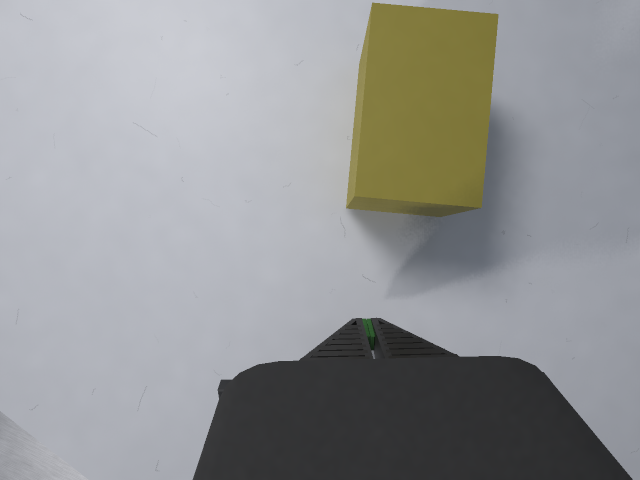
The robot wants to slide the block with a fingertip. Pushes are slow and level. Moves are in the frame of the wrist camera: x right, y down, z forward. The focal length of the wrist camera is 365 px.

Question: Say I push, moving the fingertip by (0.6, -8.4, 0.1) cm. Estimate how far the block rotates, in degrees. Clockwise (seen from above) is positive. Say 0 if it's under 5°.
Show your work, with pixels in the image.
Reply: The push goes from (366, 325) to (377, 157).
In the image, it goes mostly up.
The center of mass is at (411, 125). Projected to the push's height, it's at (405, 133).
The push's line passes left of the center of mass.
Pushing up, left of the center of mass, turns it clockwise.
Answer: 8

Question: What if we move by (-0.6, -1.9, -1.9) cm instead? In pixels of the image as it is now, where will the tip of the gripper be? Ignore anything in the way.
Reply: (358, 292)
